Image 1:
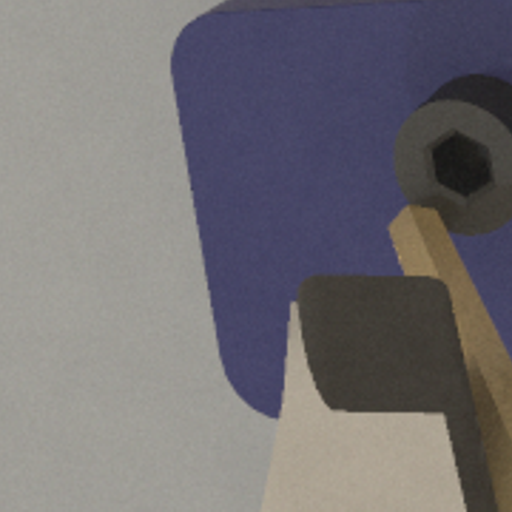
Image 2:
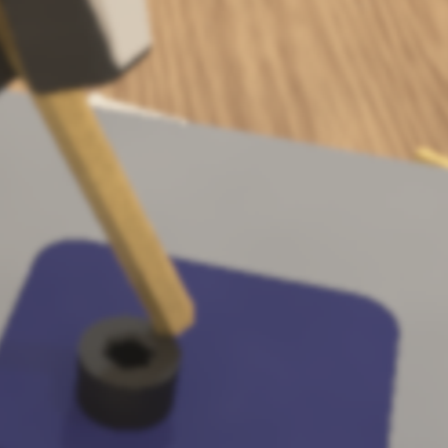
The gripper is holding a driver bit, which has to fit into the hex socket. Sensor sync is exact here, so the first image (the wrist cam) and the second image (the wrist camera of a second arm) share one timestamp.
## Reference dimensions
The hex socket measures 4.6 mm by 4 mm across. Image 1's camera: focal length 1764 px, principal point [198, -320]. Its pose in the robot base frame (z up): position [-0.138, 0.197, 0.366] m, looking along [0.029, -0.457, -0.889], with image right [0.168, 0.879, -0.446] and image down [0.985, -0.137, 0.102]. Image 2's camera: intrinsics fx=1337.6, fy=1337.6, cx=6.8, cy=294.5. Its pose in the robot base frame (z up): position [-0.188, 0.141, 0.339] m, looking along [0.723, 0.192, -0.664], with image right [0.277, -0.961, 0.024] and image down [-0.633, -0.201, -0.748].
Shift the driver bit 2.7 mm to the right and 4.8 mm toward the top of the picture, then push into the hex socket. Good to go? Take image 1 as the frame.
No. Tilt the driver bit's rear end 26° to the left and 9° toward the bottom of the picture, pivoting on its tip. Twist it 10° clockwise, as seen from its rear end. Then make that move, and guide it straight in.
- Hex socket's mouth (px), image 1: [458, 168]
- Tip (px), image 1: [416, 231]
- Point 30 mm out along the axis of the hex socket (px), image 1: [284, 360]
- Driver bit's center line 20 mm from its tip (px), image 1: [456, 324]
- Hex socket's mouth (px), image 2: [129, 350]
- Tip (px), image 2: [176, 322]
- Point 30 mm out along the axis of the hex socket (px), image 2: [162, 74]
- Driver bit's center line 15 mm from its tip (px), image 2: [114, 203]
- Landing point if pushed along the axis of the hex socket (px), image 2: [175, 328]
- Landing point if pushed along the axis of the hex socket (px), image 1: [420, 227]
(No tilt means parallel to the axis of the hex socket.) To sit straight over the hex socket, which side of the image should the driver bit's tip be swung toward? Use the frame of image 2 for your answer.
Left
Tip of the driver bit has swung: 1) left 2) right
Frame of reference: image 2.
2
